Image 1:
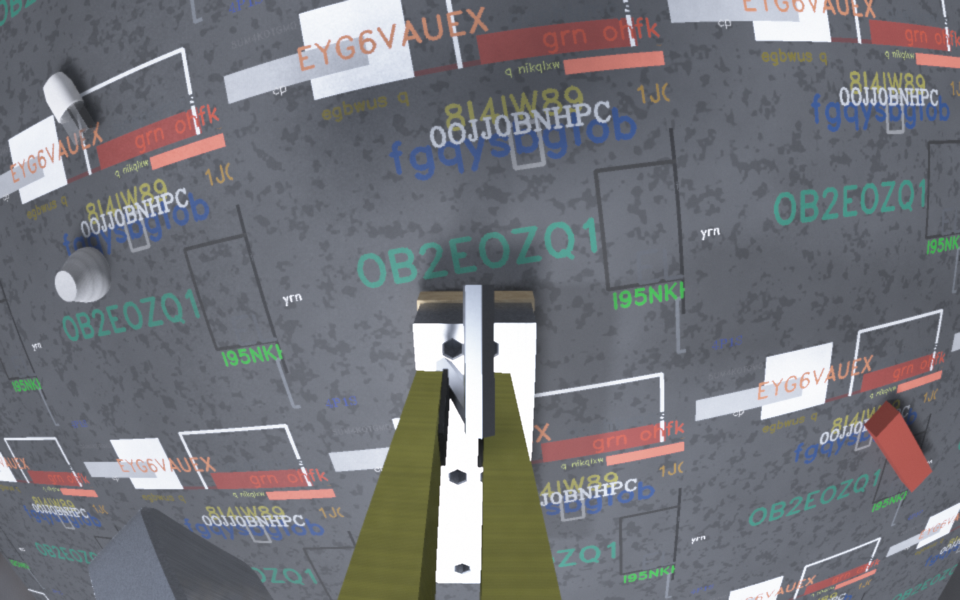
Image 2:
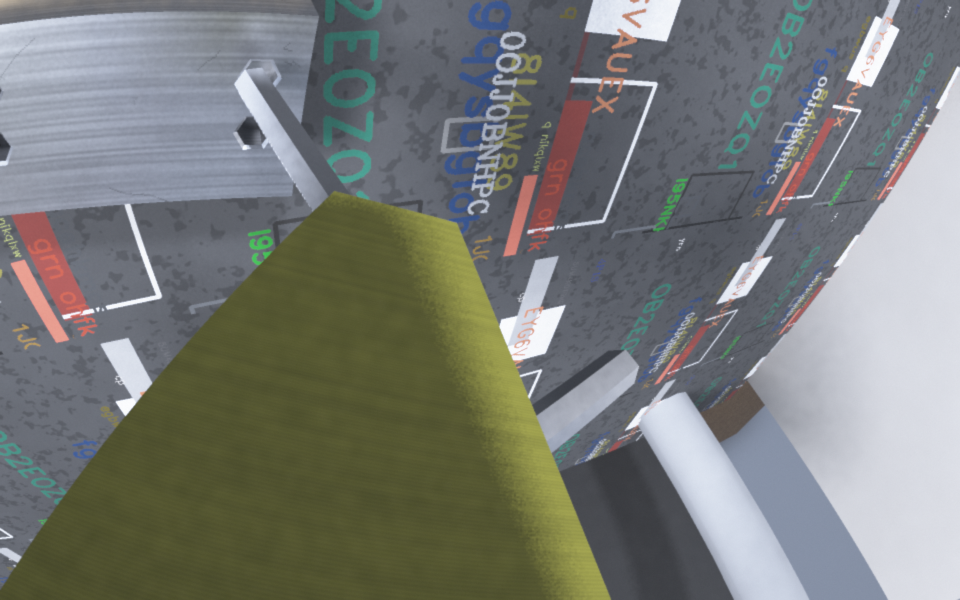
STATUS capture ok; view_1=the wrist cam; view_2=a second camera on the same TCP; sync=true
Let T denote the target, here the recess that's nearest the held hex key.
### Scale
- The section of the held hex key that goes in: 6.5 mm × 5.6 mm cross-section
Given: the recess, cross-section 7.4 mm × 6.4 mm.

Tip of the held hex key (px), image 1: [443, 366]
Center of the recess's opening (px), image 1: [452, 349]
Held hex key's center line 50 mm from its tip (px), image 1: [463, 394]
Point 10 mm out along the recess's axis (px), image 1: [450, 362]
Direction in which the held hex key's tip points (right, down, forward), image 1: [-0.16, -0.01, 0.99]
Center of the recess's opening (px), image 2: [259, 77]
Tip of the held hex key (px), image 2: [250, 80]
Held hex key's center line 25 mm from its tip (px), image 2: [308, 169]
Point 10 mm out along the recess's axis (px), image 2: [262, 99]
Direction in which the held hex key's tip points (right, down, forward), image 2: [-0.59, -0.76, 0.27]
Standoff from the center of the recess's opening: 7.9 mm
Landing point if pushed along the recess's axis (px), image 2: [248, 64]
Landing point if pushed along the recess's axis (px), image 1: [445, 355]

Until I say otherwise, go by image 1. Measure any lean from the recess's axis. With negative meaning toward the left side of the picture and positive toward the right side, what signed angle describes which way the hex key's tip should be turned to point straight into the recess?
+7°

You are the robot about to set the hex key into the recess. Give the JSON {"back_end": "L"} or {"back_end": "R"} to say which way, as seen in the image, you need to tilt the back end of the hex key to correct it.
{"back_end": "L"}

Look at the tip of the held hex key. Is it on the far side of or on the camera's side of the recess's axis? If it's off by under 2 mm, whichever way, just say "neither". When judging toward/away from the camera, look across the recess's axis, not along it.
Far side

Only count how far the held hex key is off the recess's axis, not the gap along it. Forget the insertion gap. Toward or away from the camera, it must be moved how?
Toward the camera

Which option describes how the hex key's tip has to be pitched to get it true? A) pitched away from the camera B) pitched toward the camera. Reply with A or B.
B

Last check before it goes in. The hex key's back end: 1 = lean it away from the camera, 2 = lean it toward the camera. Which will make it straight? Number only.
1

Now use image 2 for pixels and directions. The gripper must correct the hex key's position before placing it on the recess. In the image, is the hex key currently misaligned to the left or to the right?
To the left

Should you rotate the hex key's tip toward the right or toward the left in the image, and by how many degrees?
Toward the right, 16°

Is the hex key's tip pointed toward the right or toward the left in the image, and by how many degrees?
Toward the left, 16°
